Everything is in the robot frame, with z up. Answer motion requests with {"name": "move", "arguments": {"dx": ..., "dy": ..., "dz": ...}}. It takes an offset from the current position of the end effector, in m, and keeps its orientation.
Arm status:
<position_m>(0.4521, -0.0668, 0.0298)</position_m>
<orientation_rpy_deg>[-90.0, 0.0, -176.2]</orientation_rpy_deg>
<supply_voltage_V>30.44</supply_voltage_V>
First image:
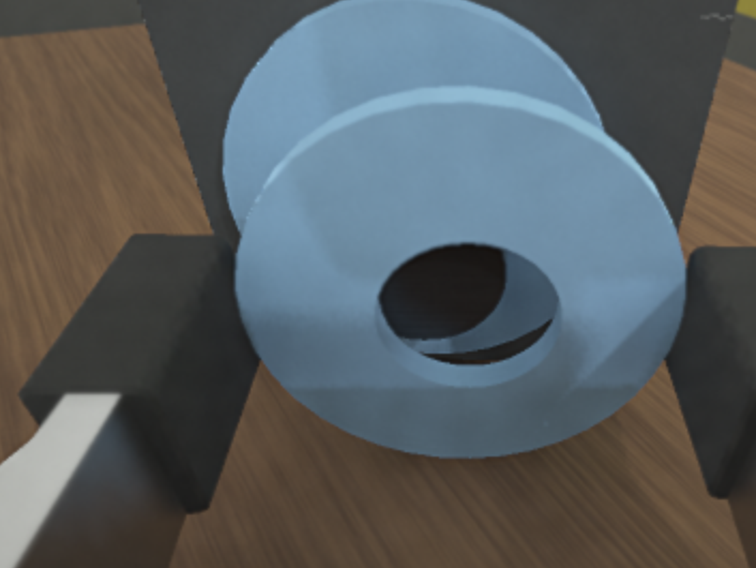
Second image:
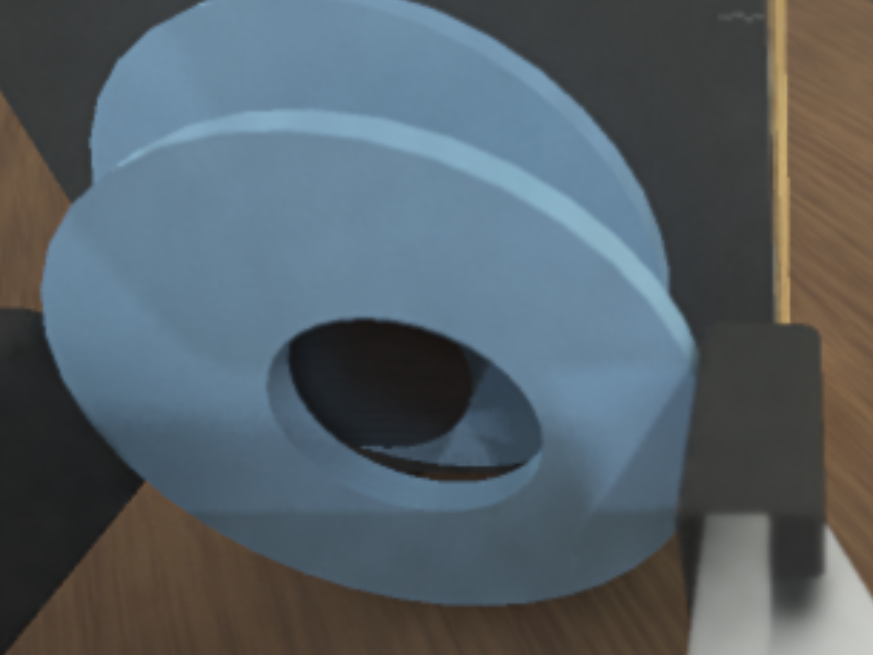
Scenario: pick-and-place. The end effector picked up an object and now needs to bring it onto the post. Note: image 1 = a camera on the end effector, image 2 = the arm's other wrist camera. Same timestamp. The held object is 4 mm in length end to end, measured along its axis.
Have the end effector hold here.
{"name": "move", "arguments": {"dx": 0.0000, "dy": 0.0000, "dz": 0.0000}}
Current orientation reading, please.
[-90.0, 0.0, -176.2]
